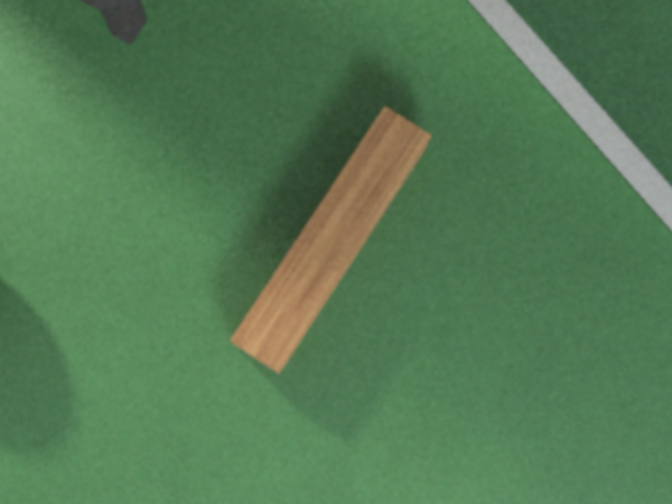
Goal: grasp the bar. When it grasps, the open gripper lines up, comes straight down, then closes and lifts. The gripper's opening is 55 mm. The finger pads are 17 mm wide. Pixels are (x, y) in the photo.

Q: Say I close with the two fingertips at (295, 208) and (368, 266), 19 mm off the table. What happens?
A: It's held firmly, and lifts cleanly.
